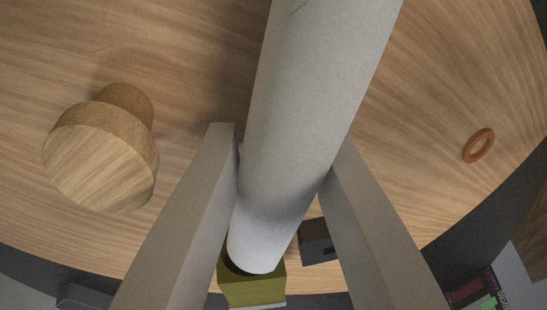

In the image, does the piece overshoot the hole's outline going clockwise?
Yes.
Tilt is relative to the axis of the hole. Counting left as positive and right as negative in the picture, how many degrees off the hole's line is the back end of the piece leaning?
-12.4°
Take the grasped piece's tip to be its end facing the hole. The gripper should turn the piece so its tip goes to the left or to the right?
So the tip goes to the right.
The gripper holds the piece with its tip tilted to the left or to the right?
The tip is tilted to the left.
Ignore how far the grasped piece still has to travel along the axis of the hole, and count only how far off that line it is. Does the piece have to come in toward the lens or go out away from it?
out
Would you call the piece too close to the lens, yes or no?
Yes
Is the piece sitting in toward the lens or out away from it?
in
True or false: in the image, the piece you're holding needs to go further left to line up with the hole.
True
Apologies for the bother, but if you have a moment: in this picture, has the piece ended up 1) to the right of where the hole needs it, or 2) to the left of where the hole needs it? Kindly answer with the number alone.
1
